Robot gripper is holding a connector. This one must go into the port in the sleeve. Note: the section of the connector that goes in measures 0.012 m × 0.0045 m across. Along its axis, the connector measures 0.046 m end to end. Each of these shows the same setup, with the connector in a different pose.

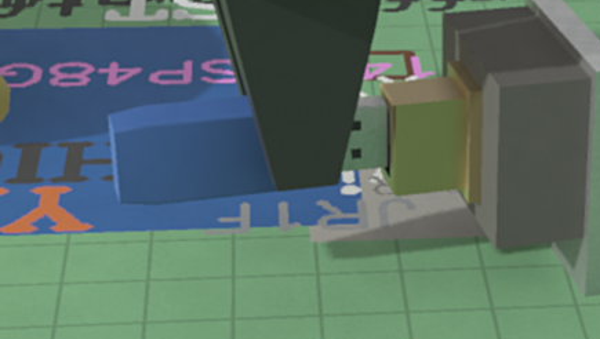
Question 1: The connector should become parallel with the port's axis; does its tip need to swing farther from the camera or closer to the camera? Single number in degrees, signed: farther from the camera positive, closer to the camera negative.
0
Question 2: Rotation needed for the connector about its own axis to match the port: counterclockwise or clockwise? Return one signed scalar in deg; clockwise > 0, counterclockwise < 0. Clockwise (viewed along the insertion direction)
0
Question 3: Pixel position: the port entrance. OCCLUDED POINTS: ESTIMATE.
(386, 140)
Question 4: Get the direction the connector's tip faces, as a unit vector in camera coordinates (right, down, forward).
[0.94, -0.13, 0.31]
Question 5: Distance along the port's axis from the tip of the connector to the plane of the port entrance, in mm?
0.2 mm

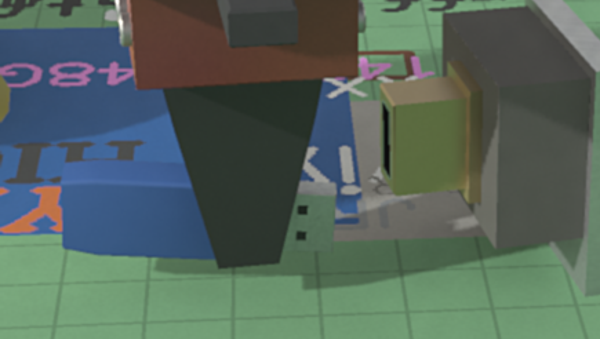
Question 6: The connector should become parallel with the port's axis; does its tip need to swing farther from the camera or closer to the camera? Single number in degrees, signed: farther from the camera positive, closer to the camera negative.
9
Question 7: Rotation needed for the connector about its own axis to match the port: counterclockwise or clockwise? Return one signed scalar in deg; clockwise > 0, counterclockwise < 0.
-4
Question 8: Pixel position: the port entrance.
(386, 140)
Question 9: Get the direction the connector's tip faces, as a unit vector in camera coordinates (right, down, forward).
[0.98, 0.04, 0.17]
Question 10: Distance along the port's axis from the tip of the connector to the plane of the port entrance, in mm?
9.6 mm

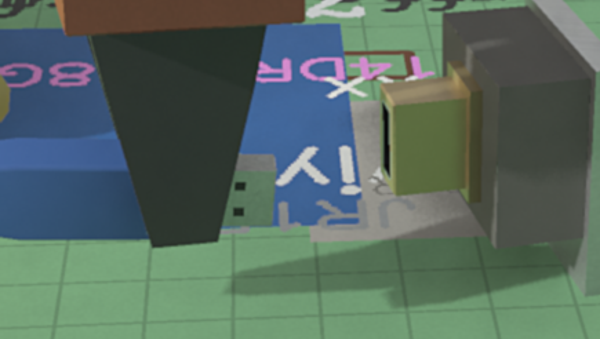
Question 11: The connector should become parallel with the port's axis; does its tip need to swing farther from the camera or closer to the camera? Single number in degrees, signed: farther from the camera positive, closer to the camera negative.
3
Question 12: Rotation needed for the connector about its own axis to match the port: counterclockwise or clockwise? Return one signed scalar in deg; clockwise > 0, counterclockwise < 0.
-13
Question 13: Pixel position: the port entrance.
(386, 140)
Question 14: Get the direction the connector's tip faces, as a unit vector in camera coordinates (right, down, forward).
[0.96, -0.01, 0.26]
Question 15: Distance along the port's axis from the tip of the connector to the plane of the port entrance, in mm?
22.8 mm

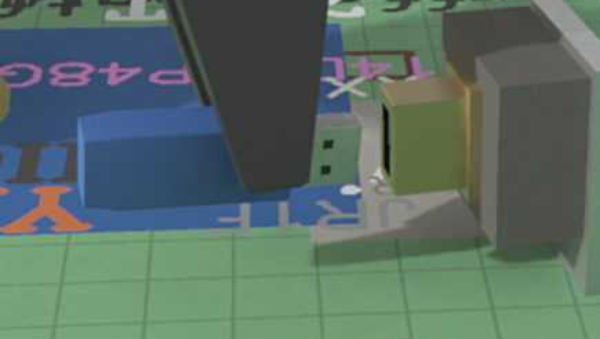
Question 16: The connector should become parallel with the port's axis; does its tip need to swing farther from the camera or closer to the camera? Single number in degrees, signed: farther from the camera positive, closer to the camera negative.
-2
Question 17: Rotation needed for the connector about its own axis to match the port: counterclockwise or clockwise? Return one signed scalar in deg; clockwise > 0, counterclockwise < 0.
-9
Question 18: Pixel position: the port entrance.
(386, 140)
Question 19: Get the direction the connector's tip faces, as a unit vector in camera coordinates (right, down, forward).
[0.93, -0.08, 0.35]
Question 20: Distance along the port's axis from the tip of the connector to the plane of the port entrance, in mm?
5.9 mm
